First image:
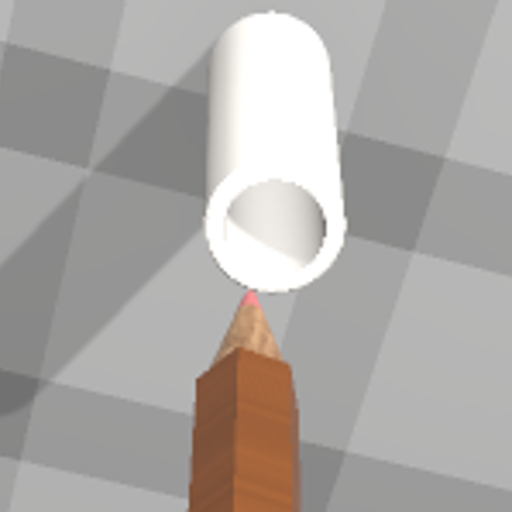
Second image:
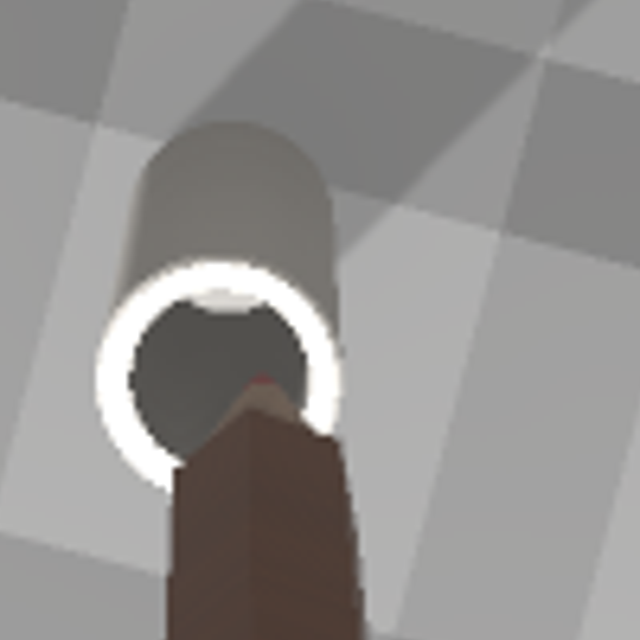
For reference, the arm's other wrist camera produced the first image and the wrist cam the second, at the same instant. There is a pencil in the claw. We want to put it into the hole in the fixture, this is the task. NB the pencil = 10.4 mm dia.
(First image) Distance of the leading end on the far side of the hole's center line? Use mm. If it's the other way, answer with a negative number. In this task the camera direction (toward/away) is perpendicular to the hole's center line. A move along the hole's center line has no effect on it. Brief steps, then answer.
The first image: leading end at (250, 295), hole at (274, 229)
The second image: leading end at (262, 381), hole at (219, 379)
Let g be the gap along the axis, d the offset away from the first image's camera, and s the offset to the right in the first image
s ≈ -2.7 mm
In the first image it looks 6.5 mm out along the axis: 0.4 g + 0.92 d + 0.01 s = 6.5
In the second image it looks -0.1 mm out along the axis: 0.24 g - 0.97 d + 0.1 s = -0.1
Solving: g = 10.7 mm, d = 2.5 mm
Final answer: 2.5

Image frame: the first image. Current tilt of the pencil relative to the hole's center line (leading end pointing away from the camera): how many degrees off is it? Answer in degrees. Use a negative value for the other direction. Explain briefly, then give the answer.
If it were straight, the pencil would be seen about 25° from end-on
It's seen about 24° from end-on
Its rear end leans 25 - 24 = 1° toward the camera, so its leading end points away from the camera
Final answer: 1
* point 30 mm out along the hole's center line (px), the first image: (279, 359)
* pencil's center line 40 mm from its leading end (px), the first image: (246, 481)
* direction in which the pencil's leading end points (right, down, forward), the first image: [0.01, -0.61, 0.79]
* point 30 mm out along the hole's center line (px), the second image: (210, 517)
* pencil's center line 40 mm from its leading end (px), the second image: (268, 608)
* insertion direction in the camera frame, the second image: [0.00, 0.00, 1.00]
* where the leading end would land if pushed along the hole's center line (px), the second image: (263, 338)
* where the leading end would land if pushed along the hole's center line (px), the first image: (249, 251)
